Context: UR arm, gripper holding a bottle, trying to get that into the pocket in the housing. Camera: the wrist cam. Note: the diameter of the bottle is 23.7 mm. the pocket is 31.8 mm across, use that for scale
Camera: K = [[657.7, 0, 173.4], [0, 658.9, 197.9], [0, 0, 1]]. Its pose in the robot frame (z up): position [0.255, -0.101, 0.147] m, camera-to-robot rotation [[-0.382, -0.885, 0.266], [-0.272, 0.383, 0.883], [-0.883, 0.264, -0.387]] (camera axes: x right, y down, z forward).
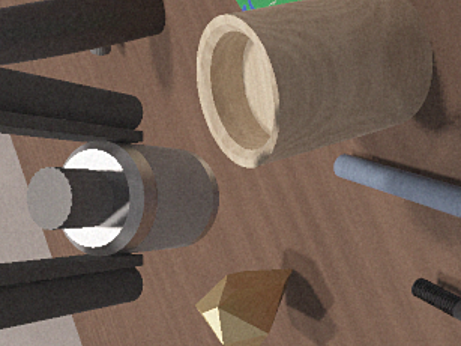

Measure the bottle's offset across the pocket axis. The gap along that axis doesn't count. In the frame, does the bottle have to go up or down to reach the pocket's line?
It has to go up in the frame.
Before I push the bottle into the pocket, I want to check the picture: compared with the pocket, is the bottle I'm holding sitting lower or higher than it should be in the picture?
lower
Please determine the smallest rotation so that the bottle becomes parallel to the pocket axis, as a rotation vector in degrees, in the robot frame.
[-35, 0, 0]
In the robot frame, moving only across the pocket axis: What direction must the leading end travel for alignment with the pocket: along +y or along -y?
-y
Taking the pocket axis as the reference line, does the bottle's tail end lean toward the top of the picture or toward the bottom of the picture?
Up
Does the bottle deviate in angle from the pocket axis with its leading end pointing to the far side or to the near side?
Far side
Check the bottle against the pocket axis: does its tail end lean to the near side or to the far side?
Near side
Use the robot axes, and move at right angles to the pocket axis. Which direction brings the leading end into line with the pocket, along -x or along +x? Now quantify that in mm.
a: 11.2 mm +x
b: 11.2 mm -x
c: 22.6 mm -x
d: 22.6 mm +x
d
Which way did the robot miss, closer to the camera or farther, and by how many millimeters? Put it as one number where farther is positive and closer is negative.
-5.5 mm
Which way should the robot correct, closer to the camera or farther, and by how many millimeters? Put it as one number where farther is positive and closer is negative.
+5.5 mm
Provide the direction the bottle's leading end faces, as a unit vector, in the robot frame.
[0.01, 0.58, -0.81]
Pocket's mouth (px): (234, 93)
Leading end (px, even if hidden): (181, 198)
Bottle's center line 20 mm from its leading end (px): (131, 198)
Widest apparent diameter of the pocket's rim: 121 px
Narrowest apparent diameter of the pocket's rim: 61 px
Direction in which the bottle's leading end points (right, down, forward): [0.56, 0.00, 0.83]
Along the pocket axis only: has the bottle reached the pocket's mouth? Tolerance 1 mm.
No
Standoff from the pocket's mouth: 24.9 mm
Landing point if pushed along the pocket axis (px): (266, 172)
